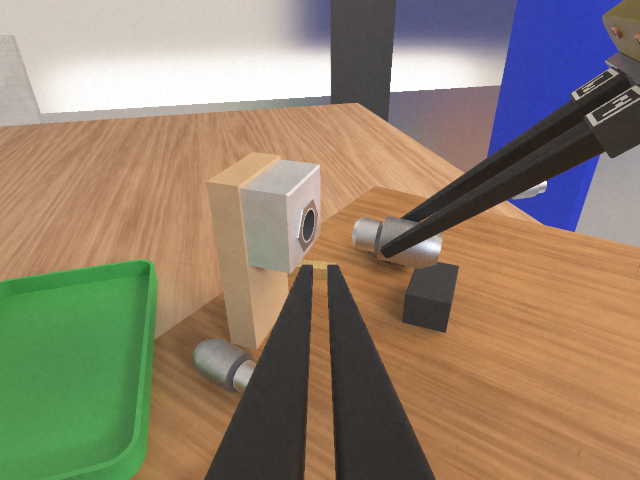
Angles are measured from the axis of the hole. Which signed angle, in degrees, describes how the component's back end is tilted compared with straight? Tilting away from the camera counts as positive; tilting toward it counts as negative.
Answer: +3.7°

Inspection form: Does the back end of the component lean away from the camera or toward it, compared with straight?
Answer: The back end leans 3.7° away from the camera.

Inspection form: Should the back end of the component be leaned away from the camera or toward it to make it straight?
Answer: The back end should be leaned 3.7° toward the camera.

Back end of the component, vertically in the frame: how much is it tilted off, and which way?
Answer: 3.1°, down

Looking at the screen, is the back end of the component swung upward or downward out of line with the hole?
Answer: downward
